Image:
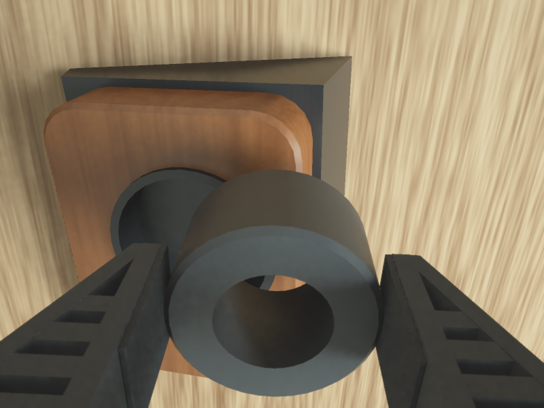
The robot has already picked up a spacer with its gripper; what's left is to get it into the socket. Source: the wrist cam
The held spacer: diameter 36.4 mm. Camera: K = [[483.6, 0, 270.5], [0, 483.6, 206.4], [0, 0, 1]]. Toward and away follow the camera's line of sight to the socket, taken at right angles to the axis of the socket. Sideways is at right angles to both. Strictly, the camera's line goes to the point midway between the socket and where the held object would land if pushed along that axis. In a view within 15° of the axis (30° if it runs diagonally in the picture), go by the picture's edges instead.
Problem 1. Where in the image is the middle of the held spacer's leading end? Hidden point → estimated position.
[276, 251]

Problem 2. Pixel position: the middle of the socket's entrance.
[190, 250]

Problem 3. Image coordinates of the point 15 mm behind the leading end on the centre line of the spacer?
[274, 299]

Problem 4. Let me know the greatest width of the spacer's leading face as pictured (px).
180

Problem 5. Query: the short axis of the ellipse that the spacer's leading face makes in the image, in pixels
150

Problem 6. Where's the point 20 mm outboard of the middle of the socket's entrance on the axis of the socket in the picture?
[155, 302]

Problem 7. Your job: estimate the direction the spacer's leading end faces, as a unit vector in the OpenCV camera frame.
[0.03, -0.48, 0.88]

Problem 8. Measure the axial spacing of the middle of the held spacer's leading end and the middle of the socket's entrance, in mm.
11

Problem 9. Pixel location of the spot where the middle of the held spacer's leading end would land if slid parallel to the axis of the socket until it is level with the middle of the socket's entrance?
[286, 225]

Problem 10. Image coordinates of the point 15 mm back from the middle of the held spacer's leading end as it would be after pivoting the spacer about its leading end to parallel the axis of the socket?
[257, 297]

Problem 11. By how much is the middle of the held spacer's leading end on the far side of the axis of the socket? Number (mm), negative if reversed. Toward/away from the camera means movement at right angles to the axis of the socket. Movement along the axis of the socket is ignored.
-19

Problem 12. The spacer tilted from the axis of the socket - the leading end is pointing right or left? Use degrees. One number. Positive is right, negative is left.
-10

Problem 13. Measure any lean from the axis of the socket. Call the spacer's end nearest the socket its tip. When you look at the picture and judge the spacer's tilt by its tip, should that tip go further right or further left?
The tip should go further right.
